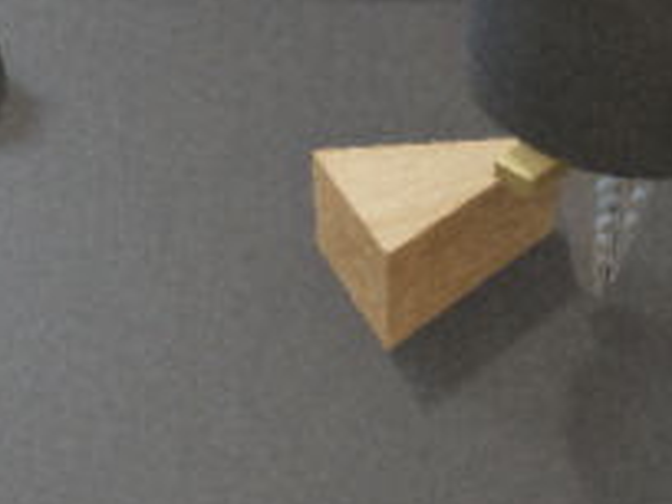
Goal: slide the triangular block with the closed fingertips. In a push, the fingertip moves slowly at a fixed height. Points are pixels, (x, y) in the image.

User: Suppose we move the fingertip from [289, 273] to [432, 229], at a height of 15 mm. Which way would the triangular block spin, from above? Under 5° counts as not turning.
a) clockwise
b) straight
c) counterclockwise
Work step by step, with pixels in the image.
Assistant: In the image, it goes mostly right.
The center of mass is at [422, 226]. Projected to the push's height, it's at [422, 231].
The push's line passes through the center of mass.
Pushing right, through the center of mass, slides it with almost no turn.
Answer: b
